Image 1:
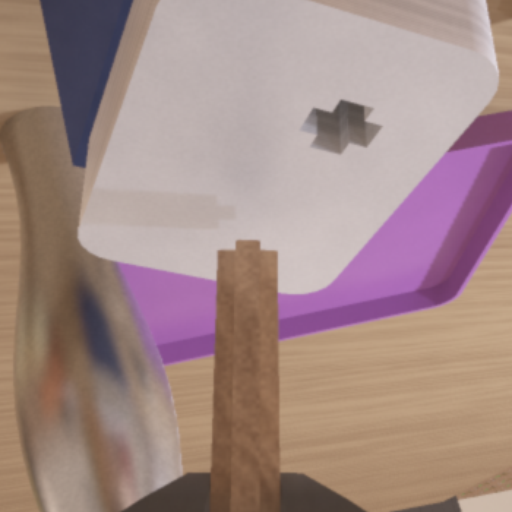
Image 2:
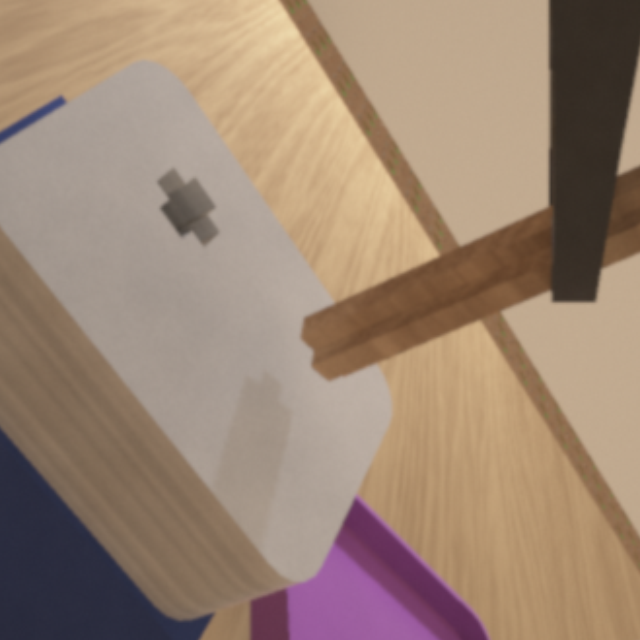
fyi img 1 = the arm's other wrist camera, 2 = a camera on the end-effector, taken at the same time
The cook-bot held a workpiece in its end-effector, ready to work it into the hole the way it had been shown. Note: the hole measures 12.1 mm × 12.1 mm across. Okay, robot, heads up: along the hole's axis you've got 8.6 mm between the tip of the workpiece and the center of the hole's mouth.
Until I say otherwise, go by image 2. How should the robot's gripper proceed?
Roll the workpiece 20 degrees clockwise, as seen from its back end. Shift the workpiece 28.2 mm up in the image and 1.3 mm toward the camera. Then push it straight in.

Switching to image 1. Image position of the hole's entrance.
[340, 128]

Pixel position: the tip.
[247, 253]

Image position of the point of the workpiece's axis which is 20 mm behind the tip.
[246, 354]

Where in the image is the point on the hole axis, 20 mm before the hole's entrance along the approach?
[346, 232]

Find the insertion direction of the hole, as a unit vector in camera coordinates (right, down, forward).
[0.00, -0.87, 0.49]

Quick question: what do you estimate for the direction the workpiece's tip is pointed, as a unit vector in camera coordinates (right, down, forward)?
[0.00, -0.87, 0.49]

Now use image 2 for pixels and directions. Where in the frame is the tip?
[320, 349]

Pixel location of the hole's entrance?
[188, 207]

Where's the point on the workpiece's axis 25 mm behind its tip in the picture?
[455, 290]

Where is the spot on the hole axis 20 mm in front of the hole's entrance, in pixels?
[290, 153]

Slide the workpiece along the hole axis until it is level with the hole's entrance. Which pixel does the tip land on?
[277, 367]

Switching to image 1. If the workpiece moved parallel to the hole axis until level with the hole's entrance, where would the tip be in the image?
[247, 214]
